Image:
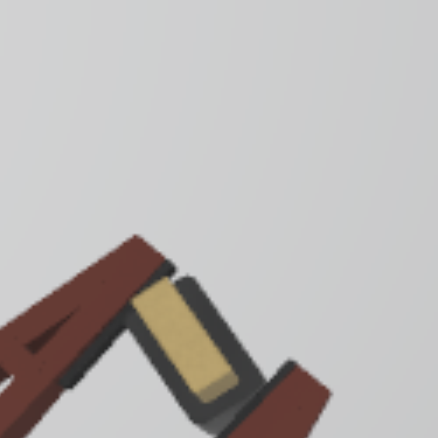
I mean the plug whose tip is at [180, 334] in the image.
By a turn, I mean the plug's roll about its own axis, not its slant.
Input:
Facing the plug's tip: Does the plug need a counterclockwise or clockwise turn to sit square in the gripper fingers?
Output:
Counterclockwise
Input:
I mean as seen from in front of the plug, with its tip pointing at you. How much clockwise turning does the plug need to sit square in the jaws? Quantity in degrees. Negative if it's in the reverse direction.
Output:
-15
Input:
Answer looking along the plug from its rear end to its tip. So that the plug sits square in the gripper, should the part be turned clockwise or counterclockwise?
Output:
Clockwise
